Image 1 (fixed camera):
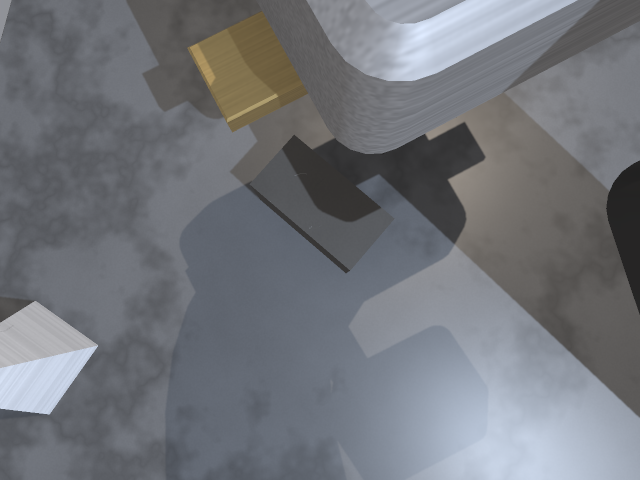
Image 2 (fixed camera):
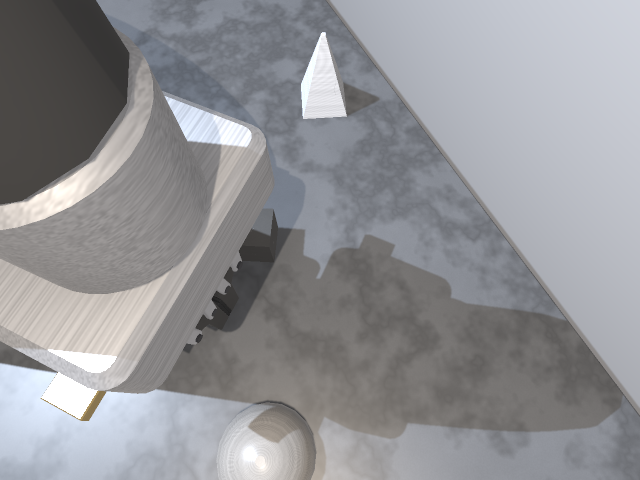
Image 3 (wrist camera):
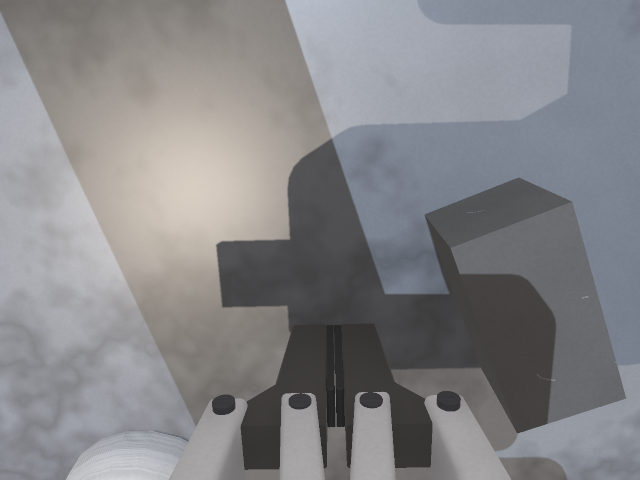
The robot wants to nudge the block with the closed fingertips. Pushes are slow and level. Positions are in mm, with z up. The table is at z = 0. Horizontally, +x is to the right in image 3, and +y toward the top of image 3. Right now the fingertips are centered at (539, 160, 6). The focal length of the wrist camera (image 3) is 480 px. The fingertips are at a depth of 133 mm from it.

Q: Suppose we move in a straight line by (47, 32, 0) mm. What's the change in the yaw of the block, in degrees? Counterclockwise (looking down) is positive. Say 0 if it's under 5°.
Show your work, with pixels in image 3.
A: The push goes from (334, 341) to (519, 231).
In image 3, it goes mostly right.
The center of mass is at (518, 299). Projected to the push's height, it's at (506, 287).
The push's line passes above the center of mass.
Pushing right, above the center of mass, turns it clockwise.
Answer: -53
